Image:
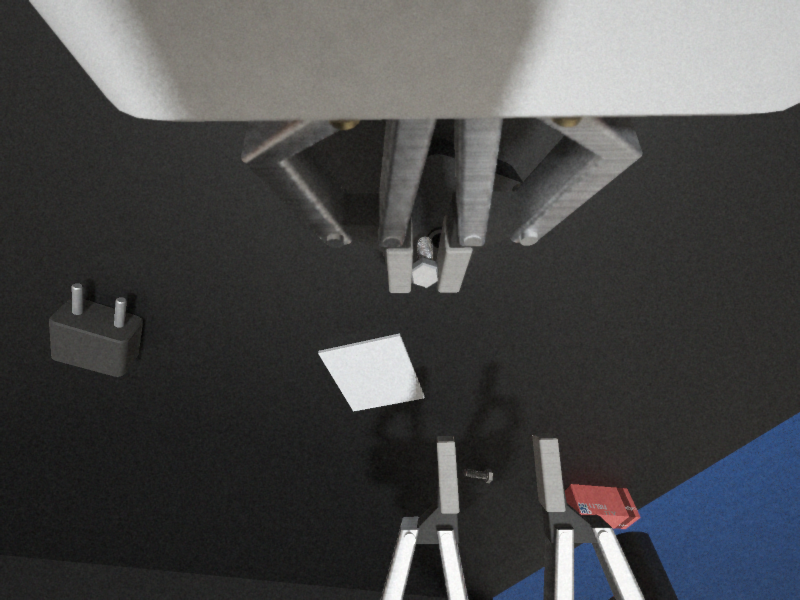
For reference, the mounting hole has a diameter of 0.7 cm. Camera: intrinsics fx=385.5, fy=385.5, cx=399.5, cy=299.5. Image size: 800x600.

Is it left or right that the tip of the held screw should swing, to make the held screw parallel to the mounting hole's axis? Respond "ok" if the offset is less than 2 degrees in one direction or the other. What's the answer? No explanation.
left
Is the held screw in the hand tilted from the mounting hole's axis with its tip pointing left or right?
right
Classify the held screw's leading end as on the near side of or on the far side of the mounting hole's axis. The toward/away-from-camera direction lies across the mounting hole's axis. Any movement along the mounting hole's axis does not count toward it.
near side
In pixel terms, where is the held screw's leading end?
(424, 242)
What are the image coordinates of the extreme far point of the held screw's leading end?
(425, 249)
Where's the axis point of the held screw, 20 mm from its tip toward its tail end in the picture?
(424, 272)
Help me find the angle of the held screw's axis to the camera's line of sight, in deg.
30 degrees
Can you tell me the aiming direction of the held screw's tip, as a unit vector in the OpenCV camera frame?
[0.05, -0.63, 0.78]
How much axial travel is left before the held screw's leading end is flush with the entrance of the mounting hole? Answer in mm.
5.8 mm
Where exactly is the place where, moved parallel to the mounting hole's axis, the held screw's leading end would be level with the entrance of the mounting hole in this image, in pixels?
(424, 235)
